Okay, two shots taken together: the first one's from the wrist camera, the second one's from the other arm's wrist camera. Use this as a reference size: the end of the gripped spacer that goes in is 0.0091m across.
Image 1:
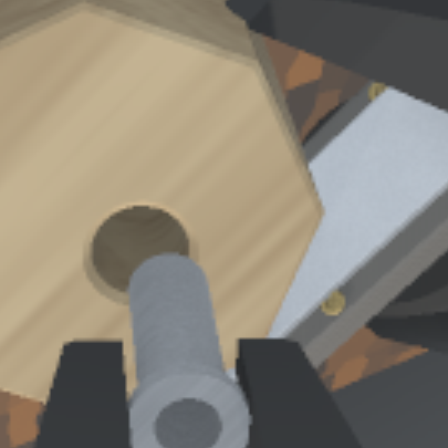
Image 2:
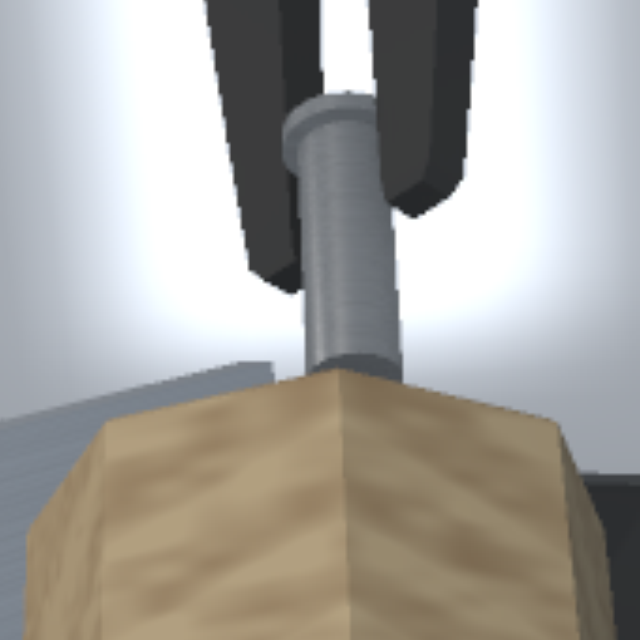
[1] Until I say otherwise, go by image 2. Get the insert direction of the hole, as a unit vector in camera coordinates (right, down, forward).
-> [0.00, 0.91, -0.42]
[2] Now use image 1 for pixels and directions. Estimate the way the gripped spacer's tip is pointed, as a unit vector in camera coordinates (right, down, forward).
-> [-0.02, -0.49, 0.87]
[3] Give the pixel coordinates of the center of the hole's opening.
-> (140, 255)
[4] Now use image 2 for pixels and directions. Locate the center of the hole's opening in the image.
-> (331, 489)
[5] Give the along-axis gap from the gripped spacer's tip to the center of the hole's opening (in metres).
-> 0.0110
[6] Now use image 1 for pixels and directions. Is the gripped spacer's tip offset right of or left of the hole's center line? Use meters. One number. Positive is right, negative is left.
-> 0.0027
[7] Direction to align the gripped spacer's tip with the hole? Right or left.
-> left
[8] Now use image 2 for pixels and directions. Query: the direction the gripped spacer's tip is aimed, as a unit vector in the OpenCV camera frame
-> [0.00, 0.91, -0.42]
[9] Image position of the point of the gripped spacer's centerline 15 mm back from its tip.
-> (348, 249)
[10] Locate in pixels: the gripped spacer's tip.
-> (354, 380)
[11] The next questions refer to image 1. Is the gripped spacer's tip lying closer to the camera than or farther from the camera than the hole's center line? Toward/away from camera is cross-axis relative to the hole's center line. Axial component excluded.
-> closer
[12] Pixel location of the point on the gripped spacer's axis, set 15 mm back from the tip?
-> (177, 355)
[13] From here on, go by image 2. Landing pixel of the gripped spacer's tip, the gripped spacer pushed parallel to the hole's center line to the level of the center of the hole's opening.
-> (359, 483)
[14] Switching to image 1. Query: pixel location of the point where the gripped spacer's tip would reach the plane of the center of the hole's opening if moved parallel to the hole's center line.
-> (162, 246)
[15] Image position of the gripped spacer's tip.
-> (168, 289)
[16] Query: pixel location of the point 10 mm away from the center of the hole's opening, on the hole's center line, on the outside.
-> (145, 293)
